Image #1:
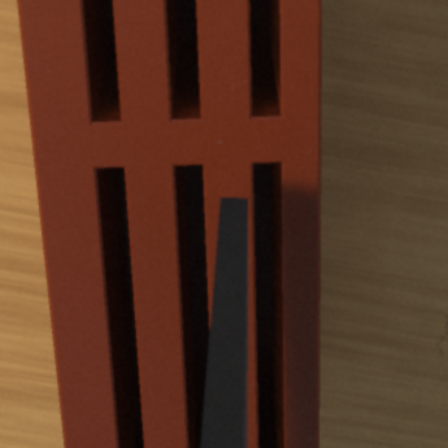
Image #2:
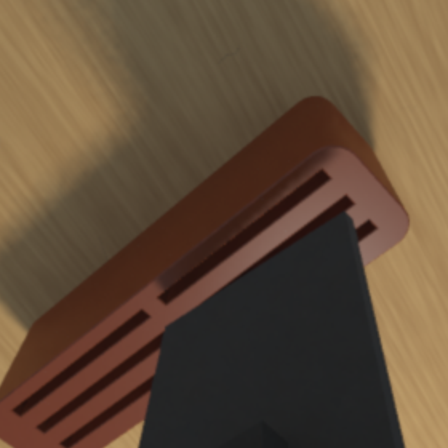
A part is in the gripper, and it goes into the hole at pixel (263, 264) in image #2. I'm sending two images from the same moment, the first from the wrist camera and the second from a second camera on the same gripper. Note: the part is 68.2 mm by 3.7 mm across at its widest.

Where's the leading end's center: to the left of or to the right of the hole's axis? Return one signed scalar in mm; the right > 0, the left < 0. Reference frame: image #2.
-3.4
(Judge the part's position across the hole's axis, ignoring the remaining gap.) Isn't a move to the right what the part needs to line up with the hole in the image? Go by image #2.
Yes
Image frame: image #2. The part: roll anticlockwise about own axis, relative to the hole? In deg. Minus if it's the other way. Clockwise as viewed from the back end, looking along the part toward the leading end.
-1
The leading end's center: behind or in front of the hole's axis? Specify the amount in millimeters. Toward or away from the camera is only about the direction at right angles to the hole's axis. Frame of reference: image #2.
in front, 4.3 mm
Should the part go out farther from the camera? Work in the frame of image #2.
Yes
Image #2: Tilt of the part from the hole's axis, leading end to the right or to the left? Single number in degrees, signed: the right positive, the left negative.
2
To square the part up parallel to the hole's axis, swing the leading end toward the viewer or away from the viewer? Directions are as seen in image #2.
away
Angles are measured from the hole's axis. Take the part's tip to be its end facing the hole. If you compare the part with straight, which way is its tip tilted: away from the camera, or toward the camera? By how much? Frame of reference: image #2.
Toward the camera, 5 degrees
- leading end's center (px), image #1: [234, 415]
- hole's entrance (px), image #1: [197, 366]
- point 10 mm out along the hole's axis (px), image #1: [197, 406]
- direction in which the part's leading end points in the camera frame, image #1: [0.06, -0.32, 0.94]
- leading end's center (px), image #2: [252, 276]
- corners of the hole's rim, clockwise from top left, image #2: [181, 318], [346, 194], [354, 204], [189, 325]
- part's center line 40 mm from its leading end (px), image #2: [247, 391]
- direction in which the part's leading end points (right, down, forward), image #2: [0.05, -0.48, 0.88]
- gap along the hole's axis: 12.3 mm
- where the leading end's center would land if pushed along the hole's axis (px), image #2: [252, 252]
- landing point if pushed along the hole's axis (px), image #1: [232, 365]
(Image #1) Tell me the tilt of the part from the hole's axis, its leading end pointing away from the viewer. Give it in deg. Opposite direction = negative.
5
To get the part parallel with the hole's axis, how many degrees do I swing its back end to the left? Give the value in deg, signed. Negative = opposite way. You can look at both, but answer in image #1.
-2
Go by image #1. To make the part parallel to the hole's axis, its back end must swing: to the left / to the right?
right
